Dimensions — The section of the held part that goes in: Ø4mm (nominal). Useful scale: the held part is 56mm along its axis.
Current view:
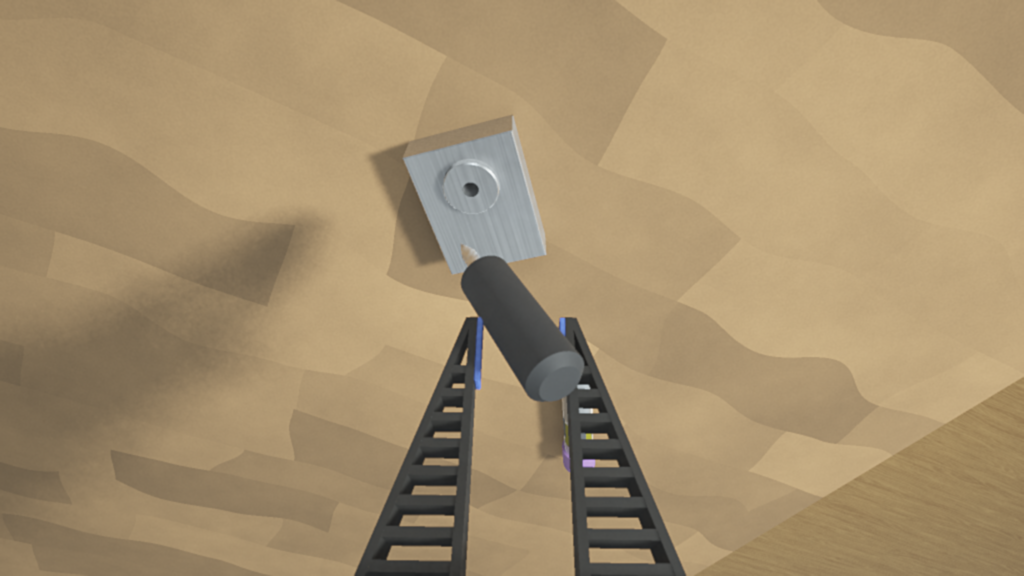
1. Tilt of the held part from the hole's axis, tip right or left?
left

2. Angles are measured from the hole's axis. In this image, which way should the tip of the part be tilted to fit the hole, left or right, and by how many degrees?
Right, 24 degrees

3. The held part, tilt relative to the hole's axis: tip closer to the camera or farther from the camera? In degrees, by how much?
farther, 7°

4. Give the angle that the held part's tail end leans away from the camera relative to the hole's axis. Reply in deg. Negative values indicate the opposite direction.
-7

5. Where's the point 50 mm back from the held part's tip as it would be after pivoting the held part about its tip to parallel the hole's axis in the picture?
(438, 385)

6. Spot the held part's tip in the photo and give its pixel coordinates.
(461, 244)

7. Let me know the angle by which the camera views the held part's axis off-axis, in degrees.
36°

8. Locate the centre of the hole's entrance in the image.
(470, 189)

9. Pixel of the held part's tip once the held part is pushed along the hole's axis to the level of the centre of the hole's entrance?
(470, 188)

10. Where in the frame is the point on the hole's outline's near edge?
(472, 182)
